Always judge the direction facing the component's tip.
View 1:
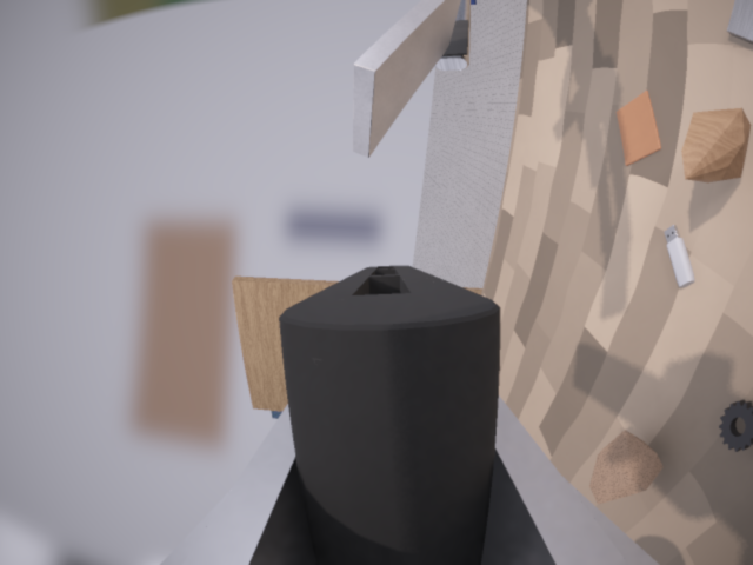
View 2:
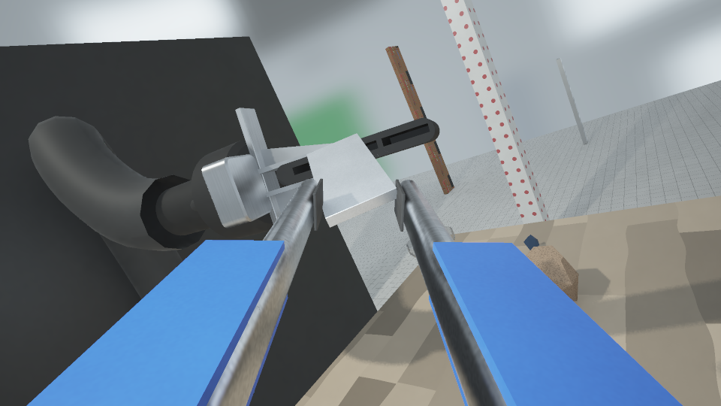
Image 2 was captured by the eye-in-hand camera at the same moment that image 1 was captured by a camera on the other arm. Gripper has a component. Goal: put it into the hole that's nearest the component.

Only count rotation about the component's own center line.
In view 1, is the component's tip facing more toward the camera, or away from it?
Toward
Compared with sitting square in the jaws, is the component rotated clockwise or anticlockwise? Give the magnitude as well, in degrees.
19° clockwise
